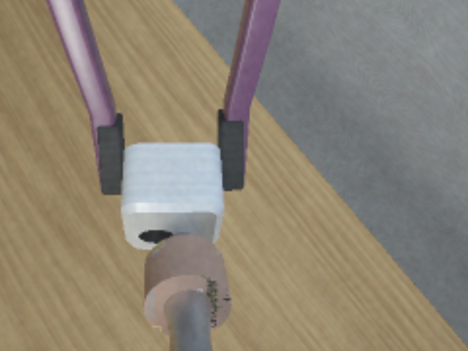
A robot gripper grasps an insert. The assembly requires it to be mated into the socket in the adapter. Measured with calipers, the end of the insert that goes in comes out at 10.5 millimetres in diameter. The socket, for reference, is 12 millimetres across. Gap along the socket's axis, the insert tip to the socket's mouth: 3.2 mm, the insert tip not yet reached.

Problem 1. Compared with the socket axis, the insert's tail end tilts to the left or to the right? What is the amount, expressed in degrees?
Right, 1 deg
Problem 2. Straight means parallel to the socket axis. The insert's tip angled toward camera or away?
away
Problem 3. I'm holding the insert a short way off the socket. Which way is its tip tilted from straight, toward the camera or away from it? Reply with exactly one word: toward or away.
away
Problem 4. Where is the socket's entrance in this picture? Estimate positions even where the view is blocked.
(156, 236)
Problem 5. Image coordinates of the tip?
(182, 244)
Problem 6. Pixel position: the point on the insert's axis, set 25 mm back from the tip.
(186, 290)
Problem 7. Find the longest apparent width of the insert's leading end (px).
31 px
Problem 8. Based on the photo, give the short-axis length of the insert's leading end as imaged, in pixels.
24 px
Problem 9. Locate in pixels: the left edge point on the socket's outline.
(138, 236)
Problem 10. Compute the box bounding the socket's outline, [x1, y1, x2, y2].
[138, 229, 174, 243]
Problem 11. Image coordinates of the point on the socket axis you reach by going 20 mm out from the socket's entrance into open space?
(156, 293)
